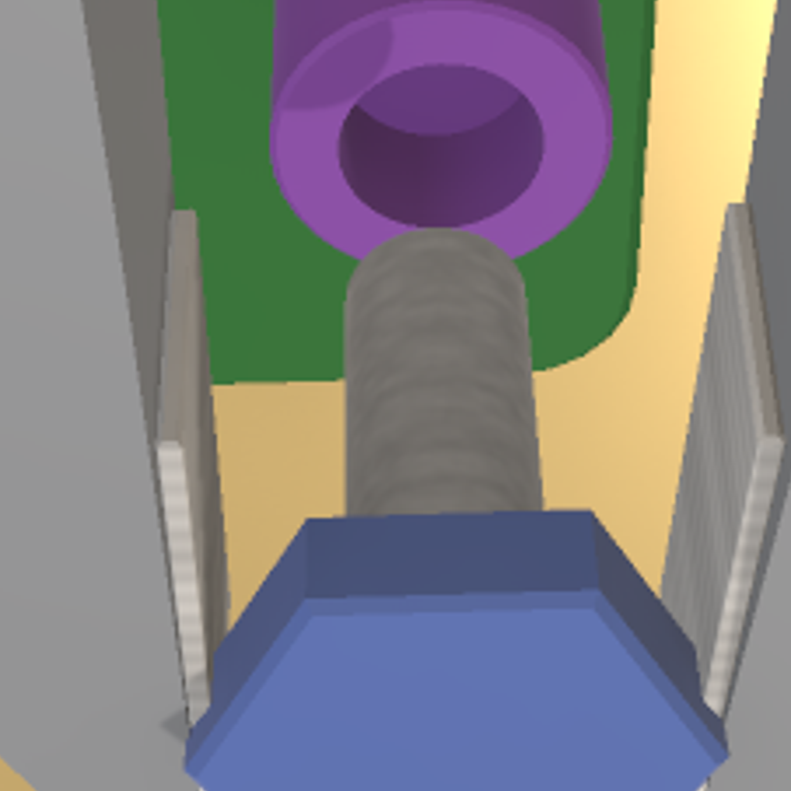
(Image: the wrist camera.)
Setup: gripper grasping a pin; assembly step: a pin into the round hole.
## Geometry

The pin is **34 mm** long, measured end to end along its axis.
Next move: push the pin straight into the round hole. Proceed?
Not yet. Swing the pin's rear end 5 degrees farther from the camera, pivoting on its tip. Move the pin 1.3 mm closer to the camera. Then slide it straight in.
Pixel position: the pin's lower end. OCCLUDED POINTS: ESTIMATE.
(435, 292)
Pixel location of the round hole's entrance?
(440, 149)
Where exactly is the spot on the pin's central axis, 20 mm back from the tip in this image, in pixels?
(445, 547)
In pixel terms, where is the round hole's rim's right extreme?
(544, 143)
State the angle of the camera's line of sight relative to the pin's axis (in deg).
37
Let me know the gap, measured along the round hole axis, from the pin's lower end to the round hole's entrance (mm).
10.3
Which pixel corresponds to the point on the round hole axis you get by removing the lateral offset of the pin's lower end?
(445, 273)
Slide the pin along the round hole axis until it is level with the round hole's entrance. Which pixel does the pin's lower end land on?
(430, 168)
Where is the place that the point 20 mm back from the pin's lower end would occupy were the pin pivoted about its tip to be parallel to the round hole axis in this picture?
(444, 574)
